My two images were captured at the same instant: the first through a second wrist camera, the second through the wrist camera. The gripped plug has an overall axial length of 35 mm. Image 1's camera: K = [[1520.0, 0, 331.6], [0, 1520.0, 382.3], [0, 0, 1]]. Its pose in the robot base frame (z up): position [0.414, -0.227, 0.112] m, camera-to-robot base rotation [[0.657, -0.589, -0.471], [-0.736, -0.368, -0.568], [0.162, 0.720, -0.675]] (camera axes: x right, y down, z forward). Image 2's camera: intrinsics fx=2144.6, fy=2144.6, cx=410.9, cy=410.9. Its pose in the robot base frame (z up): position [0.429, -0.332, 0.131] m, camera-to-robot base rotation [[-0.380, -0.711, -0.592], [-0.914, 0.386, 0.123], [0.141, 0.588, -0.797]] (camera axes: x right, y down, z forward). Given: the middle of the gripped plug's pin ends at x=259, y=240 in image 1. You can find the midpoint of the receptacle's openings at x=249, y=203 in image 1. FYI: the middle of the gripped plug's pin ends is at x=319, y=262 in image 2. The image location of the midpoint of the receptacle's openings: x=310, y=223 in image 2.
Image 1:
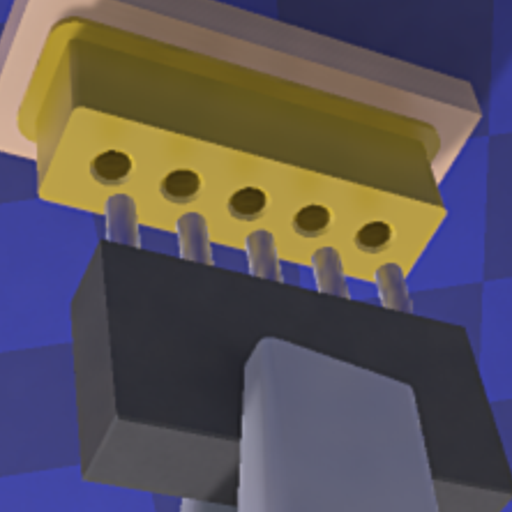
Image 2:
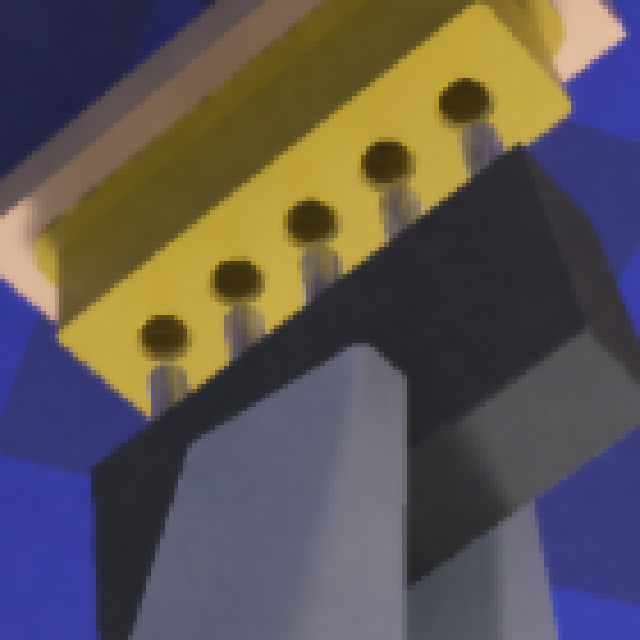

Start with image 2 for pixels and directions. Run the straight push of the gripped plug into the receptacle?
Yes. It's lined up and straight, so push it straight in.
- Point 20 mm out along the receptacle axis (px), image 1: x=273, y=328
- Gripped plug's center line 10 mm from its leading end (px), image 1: x=272, y=303
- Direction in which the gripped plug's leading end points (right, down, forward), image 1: [-0.16, -0.72, 0.68]
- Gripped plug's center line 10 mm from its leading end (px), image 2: x=333, y=333
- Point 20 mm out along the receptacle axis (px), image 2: x=338, y=364
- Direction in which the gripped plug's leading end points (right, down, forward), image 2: [-0.14, -0.59, 0.80]
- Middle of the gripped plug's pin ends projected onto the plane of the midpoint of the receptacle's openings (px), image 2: x=311, y=220
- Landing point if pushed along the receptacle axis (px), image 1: x=252, y=203
